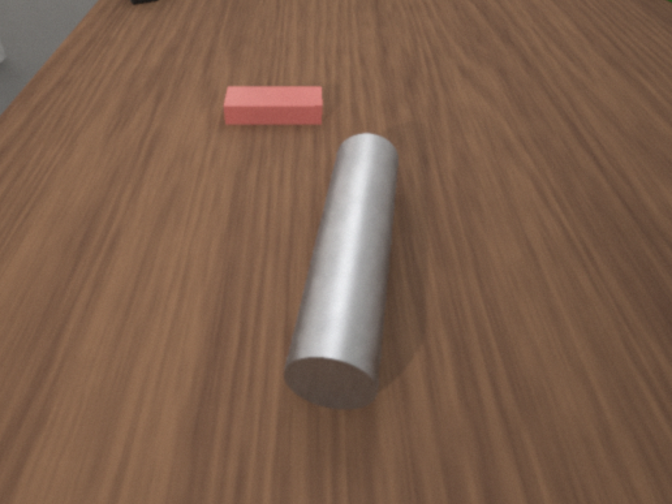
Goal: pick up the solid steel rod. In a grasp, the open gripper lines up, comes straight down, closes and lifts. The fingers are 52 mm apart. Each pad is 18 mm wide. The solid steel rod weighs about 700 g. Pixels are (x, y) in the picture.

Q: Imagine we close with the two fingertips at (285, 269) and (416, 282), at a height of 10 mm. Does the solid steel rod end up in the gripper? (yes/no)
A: yes
